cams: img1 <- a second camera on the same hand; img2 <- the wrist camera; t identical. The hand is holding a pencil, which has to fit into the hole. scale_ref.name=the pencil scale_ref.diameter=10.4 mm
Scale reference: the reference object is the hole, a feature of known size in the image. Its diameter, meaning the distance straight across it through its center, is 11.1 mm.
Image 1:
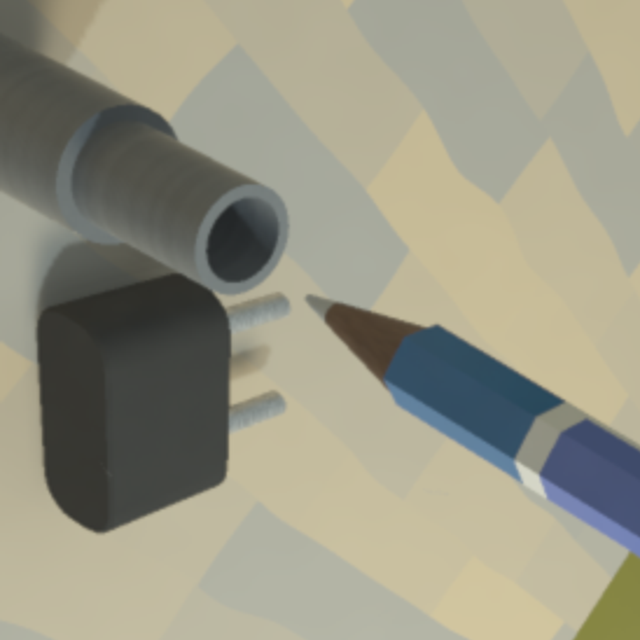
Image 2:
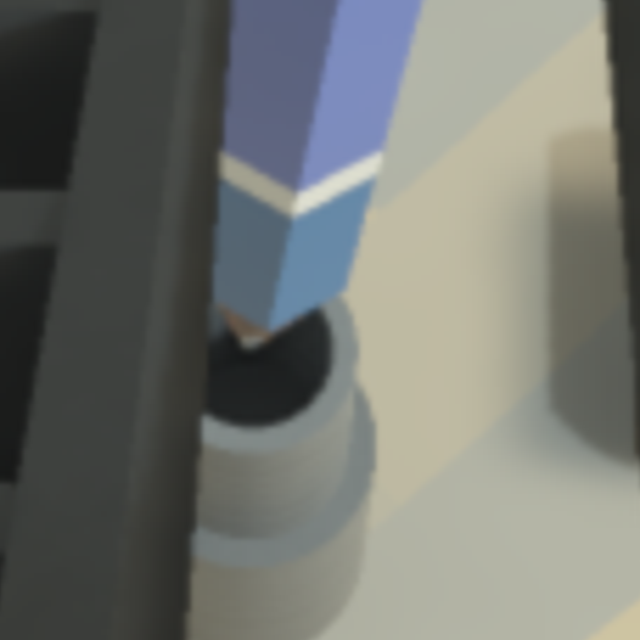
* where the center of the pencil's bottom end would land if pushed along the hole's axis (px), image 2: [248, 411]
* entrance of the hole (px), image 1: [243, 240]
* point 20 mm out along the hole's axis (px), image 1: [366, 305]
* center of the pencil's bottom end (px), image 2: [250, 337]
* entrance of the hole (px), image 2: [251, 348]
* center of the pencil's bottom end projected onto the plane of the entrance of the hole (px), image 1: [214, 247]

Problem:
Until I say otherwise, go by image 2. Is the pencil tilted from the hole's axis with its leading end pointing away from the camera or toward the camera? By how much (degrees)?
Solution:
0°

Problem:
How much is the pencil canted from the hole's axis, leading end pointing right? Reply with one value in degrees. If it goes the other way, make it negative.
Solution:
-3
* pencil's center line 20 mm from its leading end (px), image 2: [272, 226]
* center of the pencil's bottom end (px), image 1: [308, 298]
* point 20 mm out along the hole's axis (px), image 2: [253, 245]

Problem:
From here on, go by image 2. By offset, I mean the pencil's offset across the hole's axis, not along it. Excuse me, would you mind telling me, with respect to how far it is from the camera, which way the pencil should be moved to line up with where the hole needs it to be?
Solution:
Farther from the camera

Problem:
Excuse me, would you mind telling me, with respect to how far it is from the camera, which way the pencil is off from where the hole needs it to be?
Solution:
Too near the camera
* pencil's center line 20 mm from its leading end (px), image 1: [438, 377]
